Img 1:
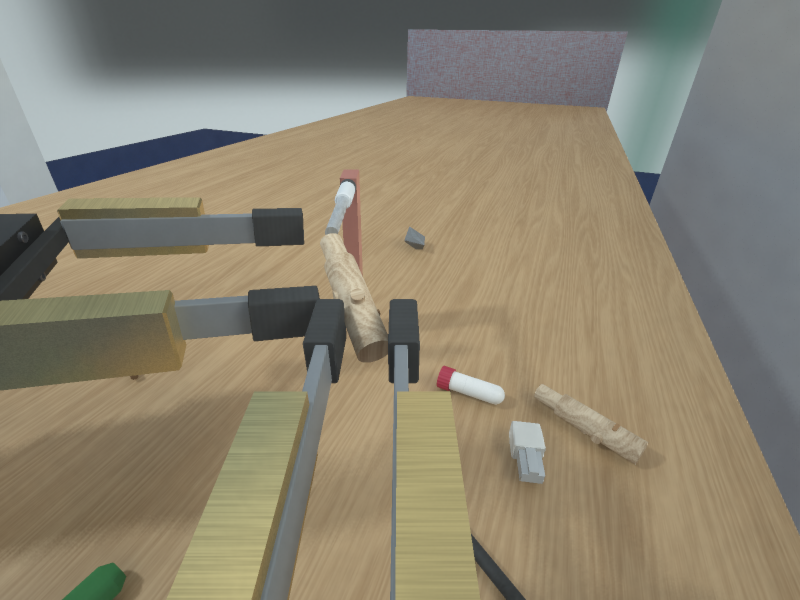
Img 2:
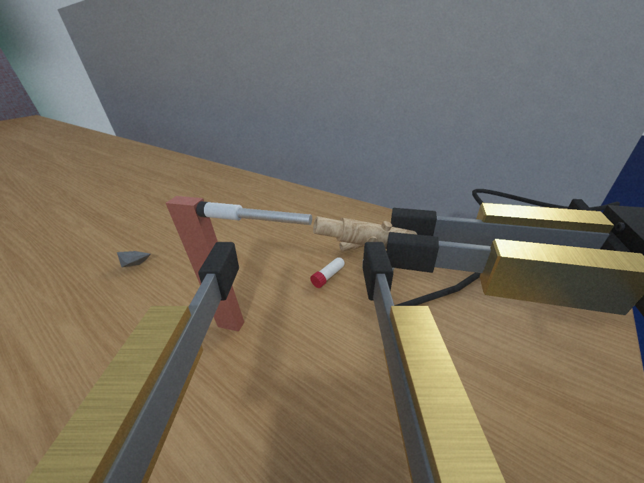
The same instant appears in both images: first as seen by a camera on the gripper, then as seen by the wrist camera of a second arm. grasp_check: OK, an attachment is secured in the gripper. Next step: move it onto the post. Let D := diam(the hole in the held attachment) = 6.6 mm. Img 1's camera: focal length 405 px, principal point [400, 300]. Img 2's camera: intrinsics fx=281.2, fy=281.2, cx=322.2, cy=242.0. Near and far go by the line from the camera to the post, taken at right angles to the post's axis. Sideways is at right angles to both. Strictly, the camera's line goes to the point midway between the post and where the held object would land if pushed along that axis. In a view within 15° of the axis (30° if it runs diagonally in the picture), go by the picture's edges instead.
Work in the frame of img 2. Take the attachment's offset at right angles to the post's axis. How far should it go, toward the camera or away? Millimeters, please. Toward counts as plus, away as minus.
+1.6 mm

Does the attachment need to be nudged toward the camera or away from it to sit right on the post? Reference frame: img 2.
Toward it

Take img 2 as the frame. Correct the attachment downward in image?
No

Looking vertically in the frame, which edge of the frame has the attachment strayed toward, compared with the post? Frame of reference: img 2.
The bottom edge

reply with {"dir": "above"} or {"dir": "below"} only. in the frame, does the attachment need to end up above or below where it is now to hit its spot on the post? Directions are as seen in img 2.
{"dir": "above"}

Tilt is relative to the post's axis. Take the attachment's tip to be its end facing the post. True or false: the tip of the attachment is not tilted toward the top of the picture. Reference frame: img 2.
False

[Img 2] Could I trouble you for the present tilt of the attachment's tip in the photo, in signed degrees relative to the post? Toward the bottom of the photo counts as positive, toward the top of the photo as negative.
-4°

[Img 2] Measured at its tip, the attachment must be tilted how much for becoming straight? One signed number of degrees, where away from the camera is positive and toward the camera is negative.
+29°

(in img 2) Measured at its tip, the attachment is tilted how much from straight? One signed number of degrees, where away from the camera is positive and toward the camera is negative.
-29°
